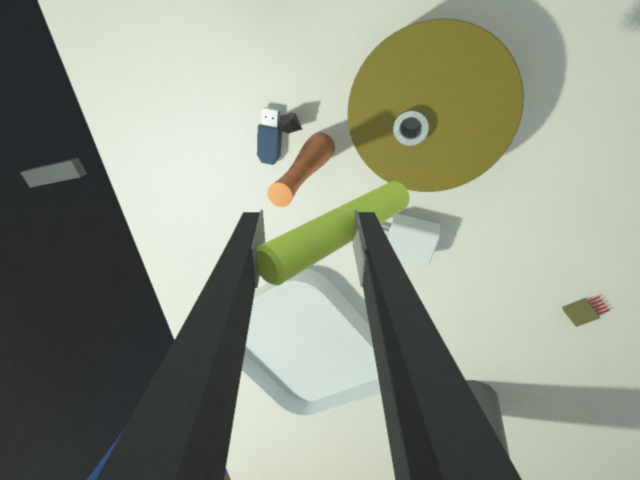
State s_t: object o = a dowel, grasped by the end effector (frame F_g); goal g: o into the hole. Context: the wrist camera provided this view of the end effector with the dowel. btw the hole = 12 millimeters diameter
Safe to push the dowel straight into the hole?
No. Swing the dowel's back end 28° to the right, pivoting on its tip. Move the dowel 1 mm to the right and 4 mm toward the top of the picture. Then guide it straight in.
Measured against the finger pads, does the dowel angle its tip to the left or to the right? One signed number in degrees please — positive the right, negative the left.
44
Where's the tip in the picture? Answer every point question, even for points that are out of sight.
(397, 195)
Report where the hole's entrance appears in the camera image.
(410, 128)
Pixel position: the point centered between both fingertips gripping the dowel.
(309, 227)
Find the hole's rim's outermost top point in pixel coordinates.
(412, 118)
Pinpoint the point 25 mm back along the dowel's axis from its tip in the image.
(357, 217)
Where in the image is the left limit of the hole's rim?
(400, 128)
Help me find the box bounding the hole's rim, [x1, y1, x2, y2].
[400, 118, 421, 139]
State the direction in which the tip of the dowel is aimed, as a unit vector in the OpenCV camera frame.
[0.66, -0.35, 0.66]
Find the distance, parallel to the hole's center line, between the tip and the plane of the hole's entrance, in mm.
Can't tell exactly from nearly end-on: about 78 to 101 mm. A look from the side would settle it.
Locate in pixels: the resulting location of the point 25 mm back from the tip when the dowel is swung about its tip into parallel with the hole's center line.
(391, 227)
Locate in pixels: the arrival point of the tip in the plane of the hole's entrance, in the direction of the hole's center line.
(407, 135)
